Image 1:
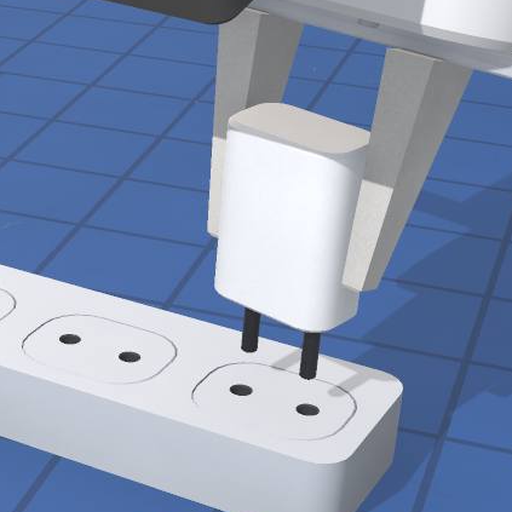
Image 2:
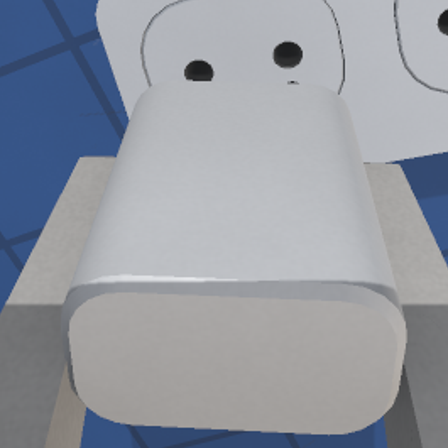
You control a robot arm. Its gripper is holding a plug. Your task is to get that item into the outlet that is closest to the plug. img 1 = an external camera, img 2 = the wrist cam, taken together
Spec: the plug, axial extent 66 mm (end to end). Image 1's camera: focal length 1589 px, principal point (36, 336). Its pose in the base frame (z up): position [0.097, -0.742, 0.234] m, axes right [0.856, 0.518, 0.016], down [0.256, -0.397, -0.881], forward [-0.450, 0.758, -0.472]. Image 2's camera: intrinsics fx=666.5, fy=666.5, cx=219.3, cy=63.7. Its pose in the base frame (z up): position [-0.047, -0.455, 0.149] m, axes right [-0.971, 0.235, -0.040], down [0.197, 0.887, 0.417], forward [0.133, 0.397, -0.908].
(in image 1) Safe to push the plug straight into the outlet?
Not yet. Twist the plug 13.8° anticlockwise, as seen from its tail end. Then guide it straight in.
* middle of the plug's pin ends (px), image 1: (277, 363)
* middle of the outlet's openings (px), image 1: (274, 399)
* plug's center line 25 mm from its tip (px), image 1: (287, 277)
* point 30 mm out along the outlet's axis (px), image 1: (284, 298)
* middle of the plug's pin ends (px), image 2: (243, 89)
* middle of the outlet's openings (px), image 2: (242, 64)
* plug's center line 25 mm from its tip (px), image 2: (240, 158)
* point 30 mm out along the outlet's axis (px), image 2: (241, 138)
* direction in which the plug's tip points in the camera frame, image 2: [0.05, -0.41, 0.91]
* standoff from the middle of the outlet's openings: 10.9 mm
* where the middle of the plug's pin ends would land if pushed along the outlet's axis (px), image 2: (243, 65)
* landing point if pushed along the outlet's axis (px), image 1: (274, 399)
